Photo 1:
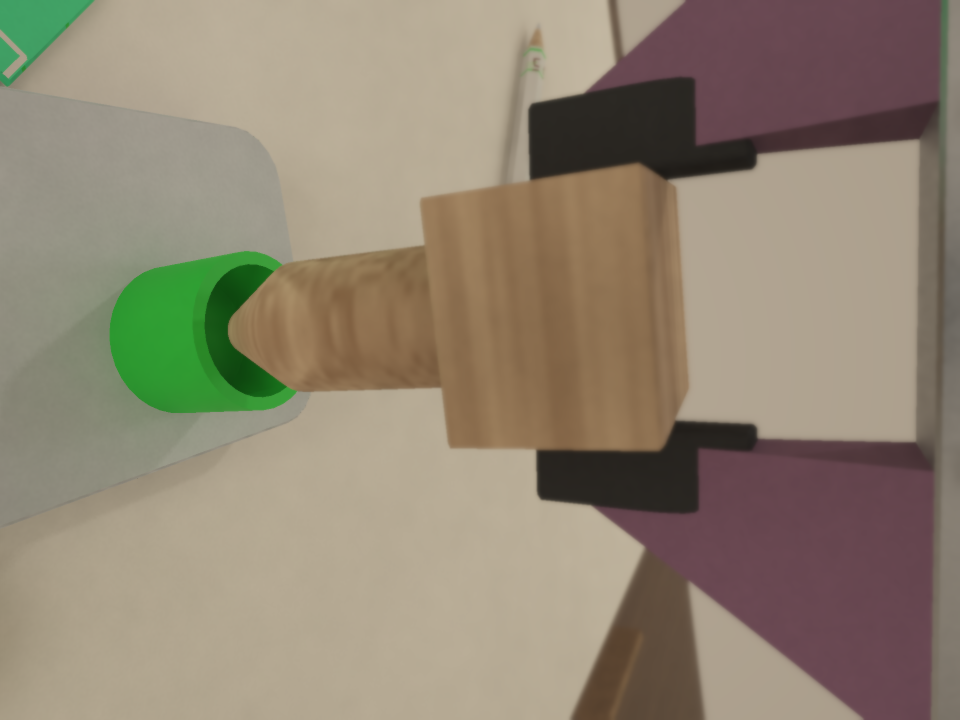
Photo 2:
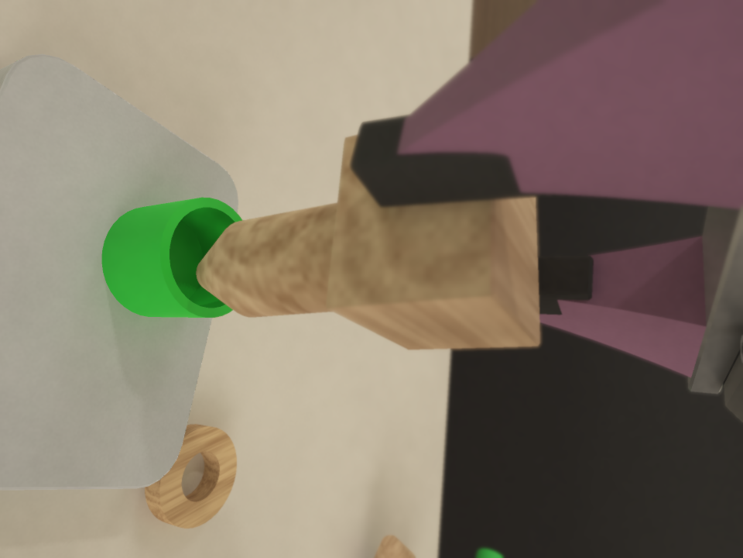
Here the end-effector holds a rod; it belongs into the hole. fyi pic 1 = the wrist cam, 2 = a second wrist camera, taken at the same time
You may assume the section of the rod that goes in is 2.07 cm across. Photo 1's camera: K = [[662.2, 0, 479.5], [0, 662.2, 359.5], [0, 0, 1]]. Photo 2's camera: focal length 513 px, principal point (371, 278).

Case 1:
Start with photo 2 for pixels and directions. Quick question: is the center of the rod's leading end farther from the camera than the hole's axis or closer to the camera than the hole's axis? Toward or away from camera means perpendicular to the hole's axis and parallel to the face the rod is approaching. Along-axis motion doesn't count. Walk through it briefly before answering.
Photo 2: leading end at (207, 274), hole at (212, 257)
Photo 1: leading end at (242, 331), hole at (260, 330)
Let g be the gap along the axis, d the offset away from photo 2's camera, and s the offset downward in photo 2
s ≈ 3.7 mm
In photo 2 it looks -1.2 mm out along the axis: 0.67 g + 0.74 d - 0.02 s = -1.2
In photo 1 it looks -0.2 mm across the axis (down is positive): 0.9 d + 0.43 s = -0.2
Solving: g = 0.5 mm, d = -2.0 mm
Final answer: Closer

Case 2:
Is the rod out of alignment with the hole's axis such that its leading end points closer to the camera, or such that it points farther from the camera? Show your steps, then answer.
If it were straight, the rod would be seen about 41° from end-on
It's seen about 45° from end-on
Its rear end leans 45 - 41 = 4° farther from the camera, so its leading end points closer to the camera
Final answer: Closer

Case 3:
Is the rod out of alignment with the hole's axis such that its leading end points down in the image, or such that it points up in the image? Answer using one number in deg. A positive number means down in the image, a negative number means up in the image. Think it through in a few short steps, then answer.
Leading end at (207, 274)
50 mm back along its center line: (411, 248)
If it were straight, that would be at (406, 264)
The difference has a component of 16.2 px up in the image
At about 5.67 px/mm, that's 16.2 / 5.67 = 2.9 mm
Its rear end leans asin(2.9 / 50) = 3° that way, so its leading end points down in the image
Final answer: 3
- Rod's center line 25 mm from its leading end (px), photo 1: (371, 321)
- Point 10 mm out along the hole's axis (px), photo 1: (304, 325)
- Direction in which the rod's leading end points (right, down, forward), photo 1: [-0.92, 0.04, 0.39]
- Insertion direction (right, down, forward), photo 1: [-0.88, 0.06, 0.46]
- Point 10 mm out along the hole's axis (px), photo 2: (244, 255)
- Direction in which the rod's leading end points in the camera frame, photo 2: [-0.88, 0.09, 0.47]
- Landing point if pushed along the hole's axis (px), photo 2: (206, 274)
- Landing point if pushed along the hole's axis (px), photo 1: (241, 331)

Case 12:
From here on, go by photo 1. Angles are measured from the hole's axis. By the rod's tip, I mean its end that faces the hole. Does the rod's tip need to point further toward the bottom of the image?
Yes

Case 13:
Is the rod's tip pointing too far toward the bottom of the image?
No
